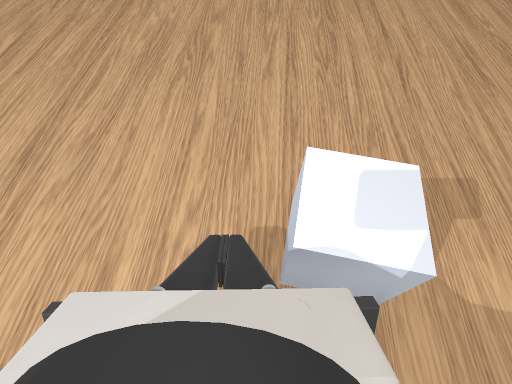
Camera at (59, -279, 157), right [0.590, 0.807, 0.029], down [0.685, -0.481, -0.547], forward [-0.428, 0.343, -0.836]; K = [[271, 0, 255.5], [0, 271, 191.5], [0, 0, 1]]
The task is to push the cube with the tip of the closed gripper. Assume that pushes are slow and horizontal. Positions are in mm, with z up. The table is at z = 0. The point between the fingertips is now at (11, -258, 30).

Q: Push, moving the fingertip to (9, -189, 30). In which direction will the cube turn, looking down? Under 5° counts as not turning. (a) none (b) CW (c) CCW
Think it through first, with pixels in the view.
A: The push goes from (225, 245) to (324, 178).
In the view, it goes mostly right.
The center of mass is at (343, 228).
The push's line passes above the center of mass.
Pushing right, above the center of mass, turns it clockwise.
Answer: b

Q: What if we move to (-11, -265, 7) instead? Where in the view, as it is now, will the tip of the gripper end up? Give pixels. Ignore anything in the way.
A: (198, 238)

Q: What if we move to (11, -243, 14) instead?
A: (249, 242)
